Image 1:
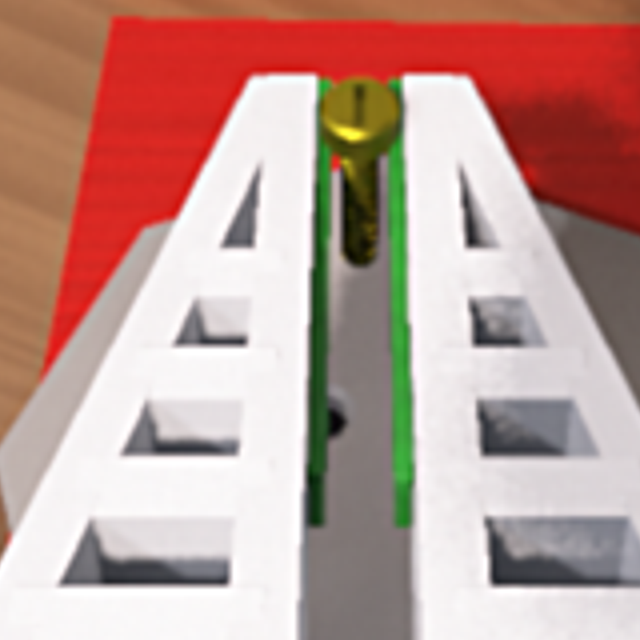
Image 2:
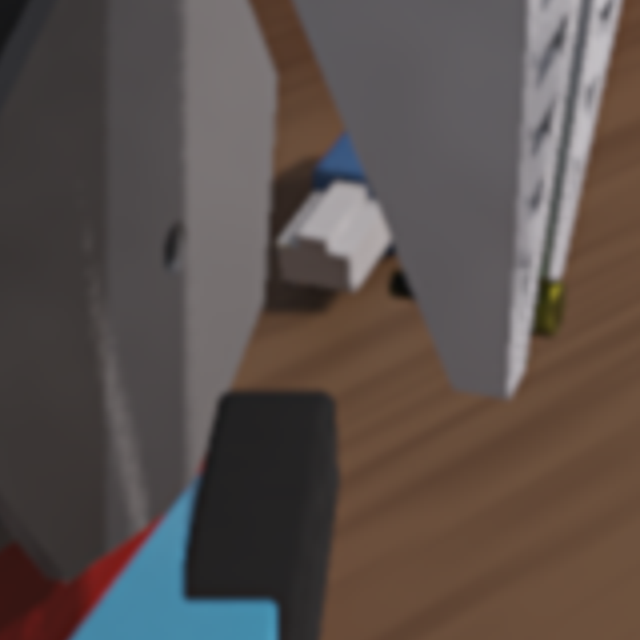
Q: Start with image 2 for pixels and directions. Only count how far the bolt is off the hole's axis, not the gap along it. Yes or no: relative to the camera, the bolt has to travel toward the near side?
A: No
